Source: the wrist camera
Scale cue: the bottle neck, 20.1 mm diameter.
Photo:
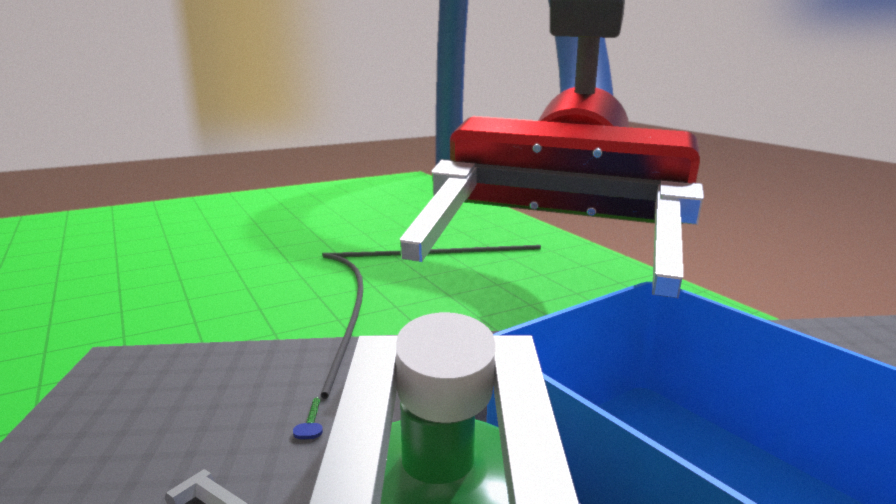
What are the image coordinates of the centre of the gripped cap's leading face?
[444, 386]

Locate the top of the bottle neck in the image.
[437, 401]

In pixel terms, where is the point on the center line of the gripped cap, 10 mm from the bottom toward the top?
[445, 358]

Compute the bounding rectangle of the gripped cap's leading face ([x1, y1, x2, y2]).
[397, 355, 492, 423]

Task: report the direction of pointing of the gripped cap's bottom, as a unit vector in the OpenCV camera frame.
[-0.02, 0.85, 0.52]

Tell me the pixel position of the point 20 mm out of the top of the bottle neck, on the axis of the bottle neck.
[437, 334]

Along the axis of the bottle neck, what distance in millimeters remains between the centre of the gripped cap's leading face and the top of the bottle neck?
4 mm

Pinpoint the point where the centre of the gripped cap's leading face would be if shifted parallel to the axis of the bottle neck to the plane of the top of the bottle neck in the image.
[444, 401]

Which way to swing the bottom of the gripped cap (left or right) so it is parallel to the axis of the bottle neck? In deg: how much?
0.9° right

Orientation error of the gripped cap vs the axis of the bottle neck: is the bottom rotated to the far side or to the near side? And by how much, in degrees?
11.9° to the far side

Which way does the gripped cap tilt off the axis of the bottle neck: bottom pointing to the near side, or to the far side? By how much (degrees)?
11.9° to the far side
